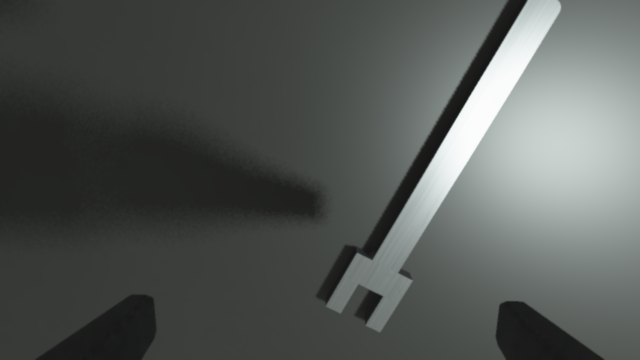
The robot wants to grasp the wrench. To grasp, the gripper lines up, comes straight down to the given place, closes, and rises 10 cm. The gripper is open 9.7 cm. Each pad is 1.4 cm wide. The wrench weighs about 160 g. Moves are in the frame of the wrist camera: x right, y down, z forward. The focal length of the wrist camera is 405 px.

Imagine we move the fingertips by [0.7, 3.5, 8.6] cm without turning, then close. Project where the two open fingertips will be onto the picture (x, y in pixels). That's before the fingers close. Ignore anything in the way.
[238, 327] and [435, 330]

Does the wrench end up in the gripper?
No.

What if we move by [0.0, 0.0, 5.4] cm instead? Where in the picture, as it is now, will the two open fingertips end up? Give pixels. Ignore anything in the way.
[207, 271] and [440, 275]

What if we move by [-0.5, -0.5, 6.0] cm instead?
[199, 257] and [423, 260]

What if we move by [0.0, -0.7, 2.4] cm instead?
[183, 272] and [466, 277]
